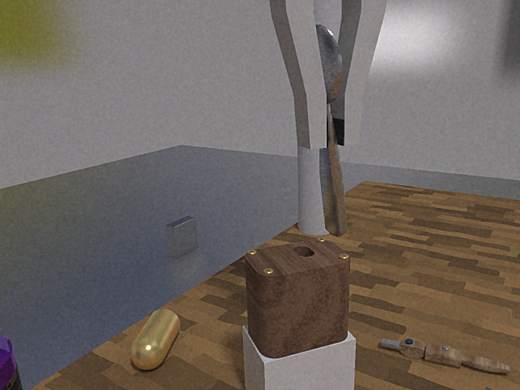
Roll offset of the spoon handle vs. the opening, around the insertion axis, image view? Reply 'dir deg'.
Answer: ccw 24
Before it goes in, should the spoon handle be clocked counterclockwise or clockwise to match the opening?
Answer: clockwise
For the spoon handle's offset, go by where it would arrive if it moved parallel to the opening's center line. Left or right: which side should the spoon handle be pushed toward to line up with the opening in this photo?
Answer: left
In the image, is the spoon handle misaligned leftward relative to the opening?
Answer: No
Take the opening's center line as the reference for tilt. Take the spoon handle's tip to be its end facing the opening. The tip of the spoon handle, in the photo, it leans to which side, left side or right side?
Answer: right
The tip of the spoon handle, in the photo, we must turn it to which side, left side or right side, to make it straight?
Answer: left
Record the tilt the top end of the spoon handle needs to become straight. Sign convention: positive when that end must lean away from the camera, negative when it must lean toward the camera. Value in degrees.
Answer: 10°
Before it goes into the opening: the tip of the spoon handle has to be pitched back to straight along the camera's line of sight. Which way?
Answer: Toward the lens
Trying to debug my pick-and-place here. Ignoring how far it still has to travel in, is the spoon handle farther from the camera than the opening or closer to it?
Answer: Farther
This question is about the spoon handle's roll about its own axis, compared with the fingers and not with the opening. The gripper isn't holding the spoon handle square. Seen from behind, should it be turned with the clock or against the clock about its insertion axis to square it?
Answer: It should be turned with the clock.
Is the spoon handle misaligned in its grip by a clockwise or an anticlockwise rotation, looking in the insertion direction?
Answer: Anticlockwise
